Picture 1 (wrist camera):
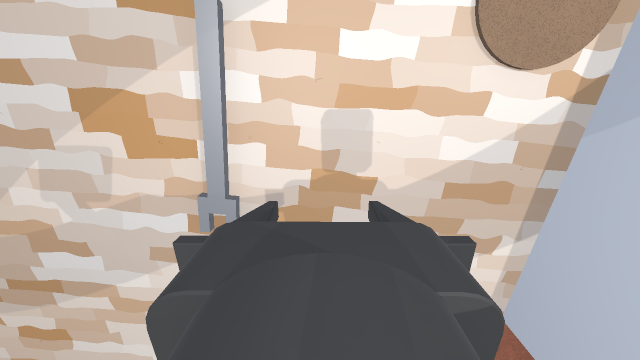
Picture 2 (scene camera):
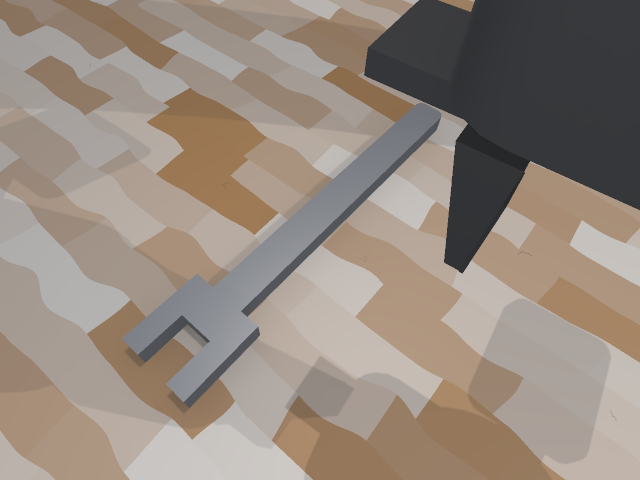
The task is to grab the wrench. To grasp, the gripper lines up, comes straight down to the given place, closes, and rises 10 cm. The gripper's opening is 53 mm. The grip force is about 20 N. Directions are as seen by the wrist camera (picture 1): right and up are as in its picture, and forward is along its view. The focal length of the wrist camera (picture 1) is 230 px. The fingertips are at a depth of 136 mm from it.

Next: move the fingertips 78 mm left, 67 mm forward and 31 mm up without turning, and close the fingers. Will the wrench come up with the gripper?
Yes

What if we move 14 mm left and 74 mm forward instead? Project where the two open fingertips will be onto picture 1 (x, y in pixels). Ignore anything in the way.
(277, 198) and (335, 198)

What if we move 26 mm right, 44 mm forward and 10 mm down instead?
(322, 214) and (390, 214)

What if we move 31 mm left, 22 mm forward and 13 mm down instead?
(238, 223) and (316, 223)

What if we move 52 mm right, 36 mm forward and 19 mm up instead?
(356, 177) and (428, 177)

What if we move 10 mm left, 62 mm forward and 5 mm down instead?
(279, 205) and (341, 205)

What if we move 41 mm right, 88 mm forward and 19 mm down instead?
(337, 216) and (391, 217)

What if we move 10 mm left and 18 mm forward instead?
(268, 205) and (347, 205)

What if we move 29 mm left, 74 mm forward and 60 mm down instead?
(260, 264) and (318, 264)
